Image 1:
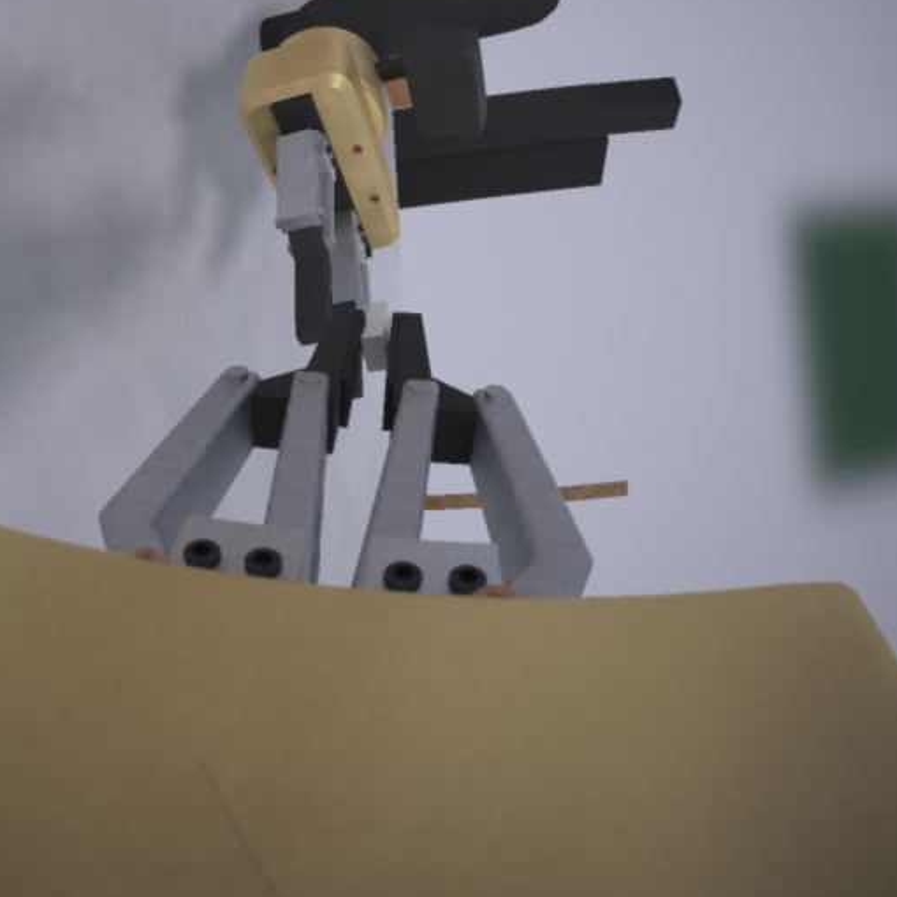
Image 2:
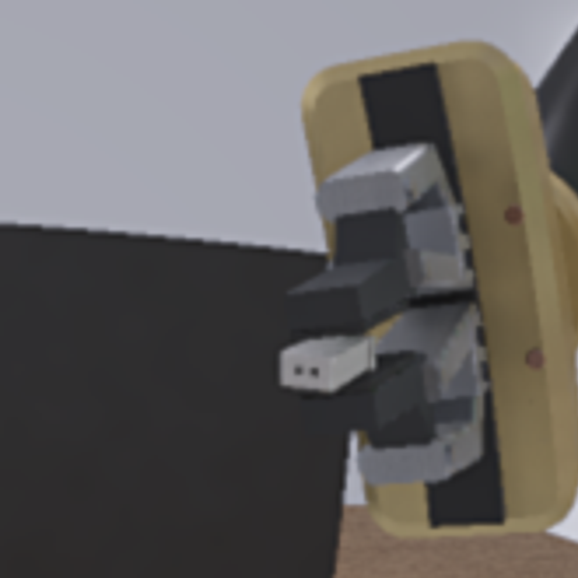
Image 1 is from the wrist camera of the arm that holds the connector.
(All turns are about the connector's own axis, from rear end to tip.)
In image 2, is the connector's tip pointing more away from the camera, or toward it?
Toward
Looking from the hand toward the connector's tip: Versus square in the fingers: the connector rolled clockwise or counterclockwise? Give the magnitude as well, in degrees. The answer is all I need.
Counterclockwise, 13 deg
